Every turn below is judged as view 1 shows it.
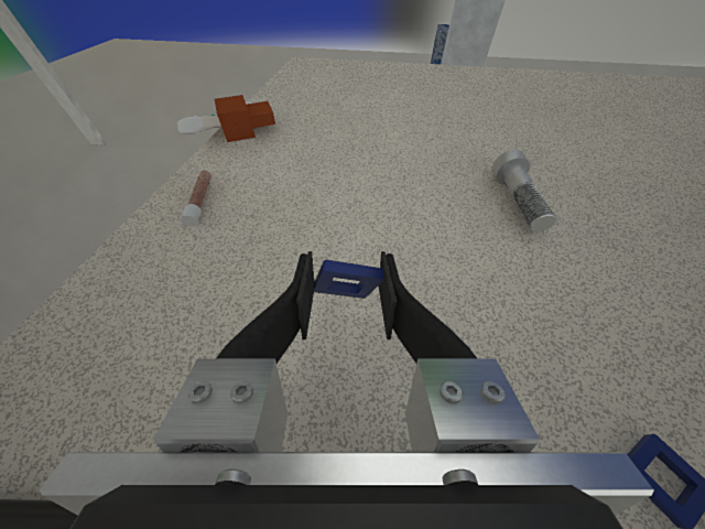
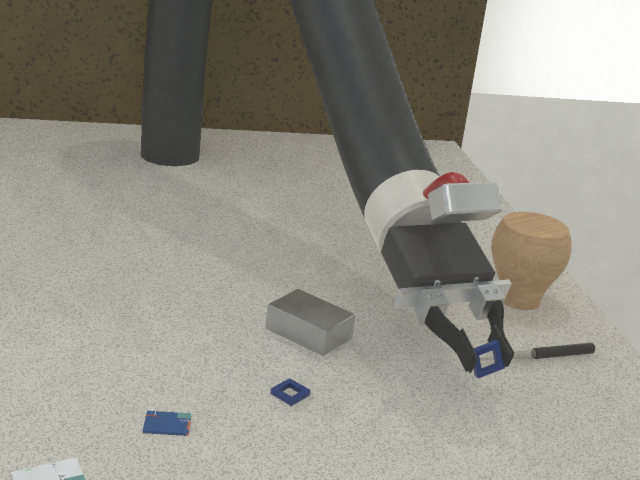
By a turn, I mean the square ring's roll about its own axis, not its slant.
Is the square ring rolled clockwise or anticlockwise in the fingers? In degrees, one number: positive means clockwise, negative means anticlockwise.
15

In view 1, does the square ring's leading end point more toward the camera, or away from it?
away
